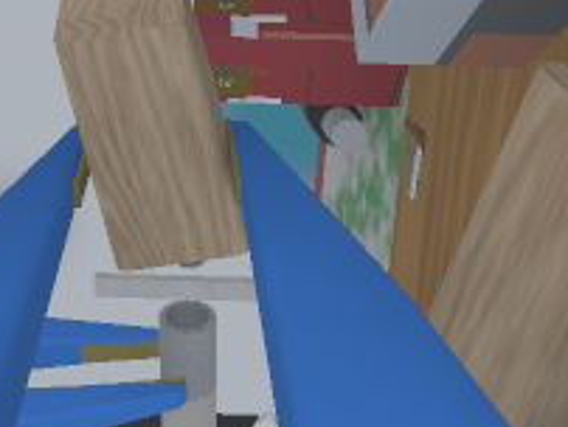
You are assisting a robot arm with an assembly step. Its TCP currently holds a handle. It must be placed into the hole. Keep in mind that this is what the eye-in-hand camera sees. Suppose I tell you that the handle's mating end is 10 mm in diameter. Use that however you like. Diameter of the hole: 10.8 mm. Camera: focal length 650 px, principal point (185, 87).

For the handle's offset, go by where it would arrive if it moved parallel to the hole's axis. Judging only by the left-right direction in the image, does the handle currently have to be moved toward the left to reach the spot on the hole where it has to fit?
Yes
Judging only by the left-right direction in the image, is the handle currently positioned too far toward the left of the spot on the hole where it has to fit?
No
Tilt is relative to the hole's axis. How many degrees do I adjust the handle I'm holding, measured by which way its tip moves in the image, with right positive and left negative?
-9°
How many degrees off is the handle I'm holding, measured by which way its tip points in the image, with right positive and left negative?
9°
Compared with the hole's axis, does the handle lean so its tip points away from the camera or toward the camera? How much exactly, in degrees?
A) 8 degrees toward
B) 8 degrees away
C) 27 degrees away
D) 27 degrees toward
C
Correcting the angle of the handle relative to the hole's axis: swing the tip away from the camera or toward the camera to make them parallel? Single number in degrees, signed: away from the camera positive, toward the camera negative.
-27
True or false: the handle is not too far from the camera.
False
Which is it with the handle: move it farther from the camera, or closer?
Move it closer to the camera, 5 mm.
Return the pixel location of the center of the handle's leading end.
(191, 252)
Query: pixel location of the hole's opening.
(187, 316)
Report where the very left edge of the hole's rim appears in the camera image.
(165, 316)
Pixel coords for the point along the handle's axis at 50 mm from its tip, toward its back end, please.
(151, 107)
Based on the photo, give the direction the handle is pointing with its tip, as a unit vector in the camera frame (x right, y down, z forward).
[0.17, 0.73, 0.66]
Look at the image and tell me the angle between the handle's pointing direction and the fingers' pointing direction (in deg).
69 degrees
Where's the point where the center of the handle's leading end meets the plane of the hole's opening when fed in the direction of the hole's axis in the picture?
(192, 305)
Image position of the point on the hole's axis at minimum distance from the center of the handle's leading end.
(186, 261)
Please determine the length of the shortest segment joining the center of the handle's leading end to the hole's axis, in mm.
5 mm
